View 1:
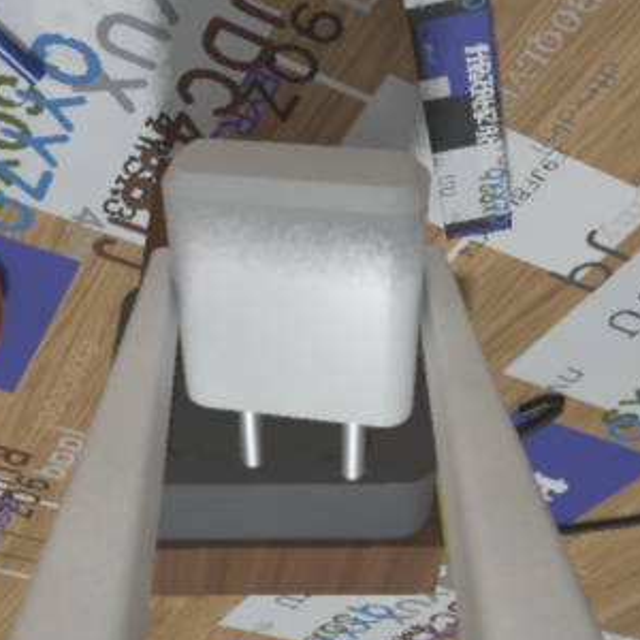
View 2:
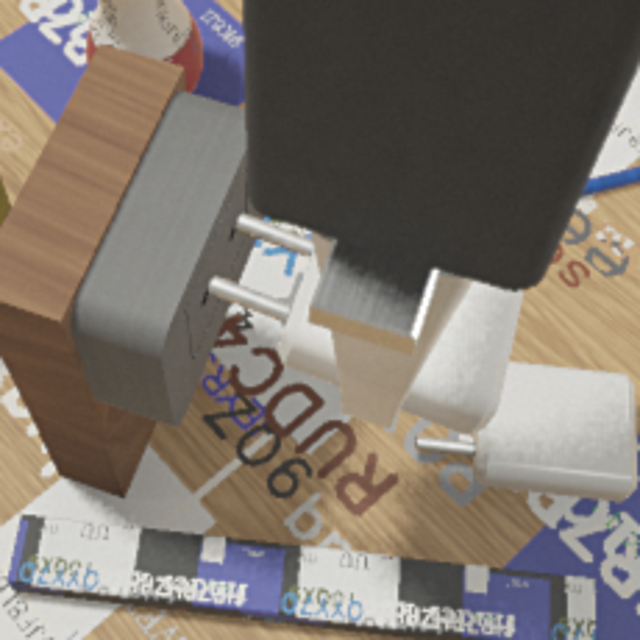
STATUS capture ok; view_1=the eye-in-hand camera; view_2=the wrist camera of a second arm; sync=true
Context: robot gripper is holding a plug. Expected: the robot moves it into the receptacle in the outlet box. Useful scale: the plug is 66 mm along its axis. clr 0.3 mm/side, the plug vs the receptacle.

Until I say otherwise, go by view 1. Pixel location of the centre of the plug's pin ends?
[302, 465]

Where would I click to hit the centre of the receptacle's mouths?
[269, 390]

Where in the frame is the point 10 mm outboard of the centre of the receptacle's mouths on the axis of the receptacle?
[267, 360]

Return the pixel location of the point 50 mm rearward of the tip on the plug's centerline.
[297, 252]

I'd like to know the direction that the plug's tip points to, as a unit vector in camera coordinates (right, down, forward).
[0.03, 0.80, 0.59]

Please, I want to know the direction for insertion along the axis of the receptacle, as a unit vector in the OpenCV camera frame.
[0.03, 0.70, 0.71]

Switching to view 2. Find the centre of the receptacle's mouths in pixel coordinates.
[219, 265]

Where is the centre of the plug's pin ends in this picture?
[223, 251]

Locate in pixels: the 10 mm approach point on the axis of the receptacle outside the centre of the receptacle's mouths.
[257, 277]

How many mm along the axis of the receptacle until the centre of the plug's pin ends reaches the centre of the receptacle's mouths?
4.4 mm

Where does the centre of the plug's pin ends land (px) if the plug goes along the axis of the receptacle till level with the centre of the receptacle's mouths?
[205, 245]

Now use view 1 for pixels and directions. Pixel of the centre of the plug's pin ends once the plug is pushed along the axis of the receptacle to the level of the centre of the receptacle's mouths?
[302, 478]

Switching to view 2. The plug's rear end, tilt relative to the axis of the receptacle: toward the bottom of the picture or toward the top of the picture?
Down

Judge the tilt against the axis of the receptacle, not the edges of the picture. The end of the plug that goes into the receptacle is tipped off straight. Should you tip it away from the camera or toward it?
away

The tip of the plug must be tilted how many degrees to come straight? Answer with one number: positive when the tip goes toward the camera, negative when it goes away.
-8°

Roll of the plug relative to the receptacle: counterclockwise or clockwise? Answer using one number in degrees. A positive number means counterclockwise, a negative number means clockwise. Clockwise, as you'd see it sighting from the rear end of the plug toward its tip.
-10

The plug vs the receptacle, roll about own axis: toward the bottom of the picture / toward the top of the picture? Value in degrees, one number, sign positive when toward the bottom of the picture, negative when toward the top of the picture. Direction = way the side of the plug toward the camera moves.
-10

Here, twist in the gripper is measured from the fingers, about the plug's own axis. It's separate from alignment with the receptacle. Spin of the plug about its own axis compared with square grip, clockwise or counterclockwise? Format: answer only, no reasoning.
Clockwise

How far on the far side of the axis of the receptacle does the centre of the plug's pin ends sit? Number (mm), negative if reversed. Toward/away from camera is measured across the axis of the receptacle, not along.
-21.6

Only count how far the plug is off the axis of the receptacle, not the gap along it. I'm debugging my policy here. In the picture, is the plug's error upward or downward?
Upward

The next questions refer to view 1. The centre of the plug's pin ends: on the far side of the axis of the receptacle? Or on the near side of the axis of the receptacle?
Near side

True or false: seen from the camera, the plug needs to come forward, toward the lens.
False
